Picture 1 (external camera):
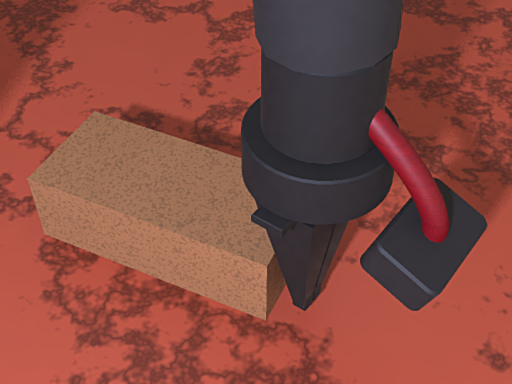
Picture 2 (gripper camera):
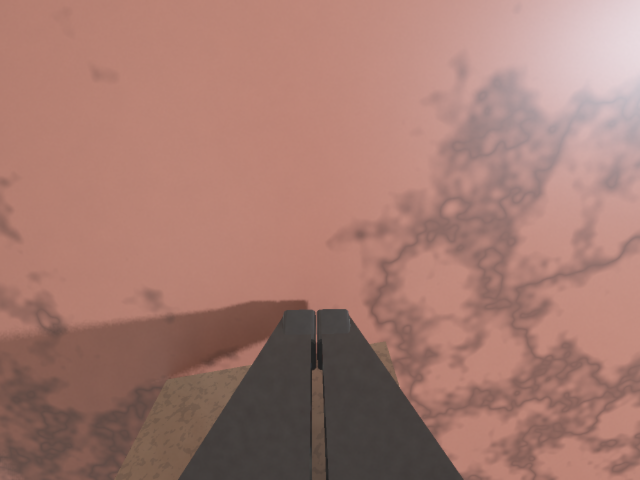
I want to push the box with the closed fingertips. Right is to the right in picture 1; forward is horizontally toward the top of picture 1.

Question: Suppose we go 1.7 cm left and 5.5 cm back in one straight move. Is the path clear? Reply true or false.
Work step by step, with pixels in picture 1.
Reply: Path of the gripper's tip: (306, 298) to (282, 370)
Height above the table: 1.1 cm to 1.1 cm
Nothing is in the way.
Answer: true
